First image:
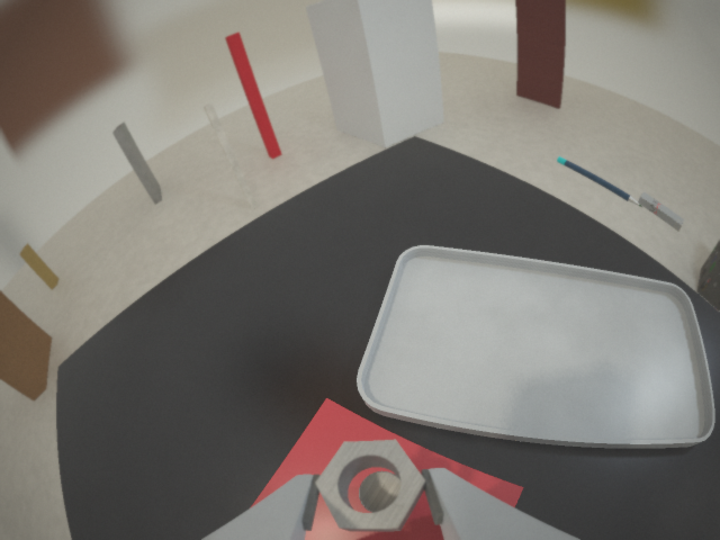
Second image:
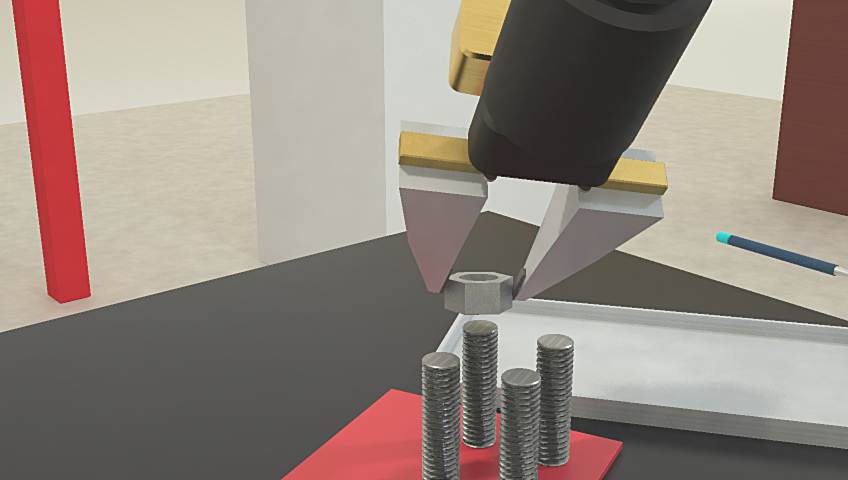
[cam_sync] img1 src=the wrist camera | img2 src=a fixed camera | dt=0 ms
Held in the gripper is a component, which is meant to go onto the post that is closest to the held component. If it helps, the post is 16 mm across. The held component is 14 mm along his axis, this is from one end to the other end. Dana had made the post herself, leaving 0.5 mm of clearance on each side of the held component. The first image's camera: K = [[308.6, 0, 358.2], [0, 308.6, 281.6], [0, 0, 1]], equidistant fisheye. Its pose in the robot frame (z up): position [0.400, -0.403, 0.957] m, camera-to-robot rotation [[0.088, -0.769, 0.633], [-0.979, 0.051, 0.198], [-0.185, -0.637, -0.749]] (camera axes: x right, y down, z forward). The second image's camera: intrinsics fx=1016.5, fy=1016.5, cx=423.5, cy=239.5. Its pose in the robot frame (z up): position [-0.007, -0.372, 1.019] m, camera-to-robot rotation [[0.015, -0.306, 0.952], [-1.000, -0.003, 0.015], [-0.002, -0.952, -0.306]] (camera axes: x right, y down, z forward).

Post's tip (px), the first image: (381, 492)
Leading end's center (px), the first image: (375, 492)
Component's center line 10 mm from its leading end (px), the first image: (370, 486)
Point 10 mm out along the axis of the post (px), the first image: (377, 492)
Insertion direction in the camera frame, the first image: [0.18, 0.64, 0.75]
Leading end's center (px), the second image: (478, 308)
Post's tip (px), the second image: (480, 326)
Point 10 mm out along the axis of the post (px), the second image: (480, 304)
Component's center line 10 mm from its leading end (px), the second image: (478, 285)
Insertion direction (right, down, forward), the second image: [0.00, 0.95, 0.31]
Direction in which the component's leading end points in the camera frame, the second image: [0.00, 0.99, 0.14]
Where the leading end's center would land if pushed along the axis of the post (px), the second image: (478, 326)
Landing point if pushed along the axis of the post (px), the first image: (378, 492)
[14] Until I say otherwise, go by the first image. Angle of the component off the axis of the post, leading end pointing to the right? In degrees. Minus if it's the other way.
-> -1
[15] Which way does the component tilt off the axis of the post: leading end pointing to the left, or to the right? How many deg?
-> 1° left
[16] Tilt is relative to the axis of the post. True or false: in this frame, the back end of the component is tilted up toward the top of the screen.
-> True
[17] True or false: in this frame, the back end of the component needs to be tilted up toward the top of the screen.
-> False
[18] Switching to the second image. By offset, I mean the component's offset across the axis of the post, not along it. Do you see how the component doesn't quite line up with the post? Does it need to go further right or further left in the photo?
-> It needs to go further right.
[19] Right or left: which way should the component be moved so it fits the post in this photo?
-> right
